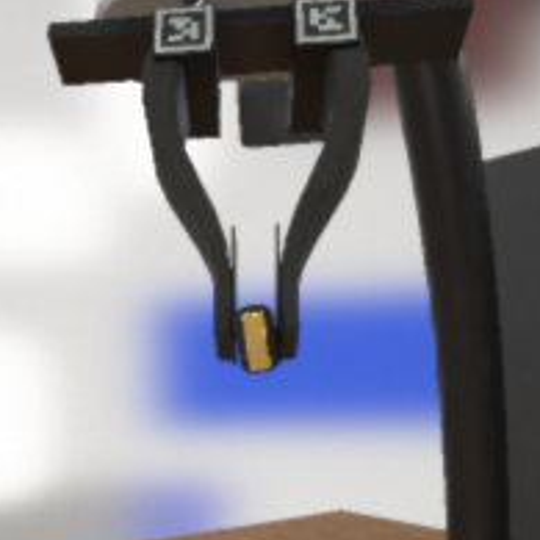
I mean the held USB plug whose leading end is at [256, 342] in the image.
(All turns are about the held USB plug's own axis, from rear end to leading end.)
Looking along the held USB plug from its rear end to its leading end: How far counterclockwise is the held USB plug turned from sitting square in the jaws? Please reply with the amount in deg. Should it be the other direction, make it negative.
-7.6

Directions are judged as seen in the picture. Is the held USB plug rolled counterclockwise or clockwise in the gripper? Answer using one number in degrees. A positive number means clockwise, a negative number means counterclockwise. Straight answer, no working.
-7.6
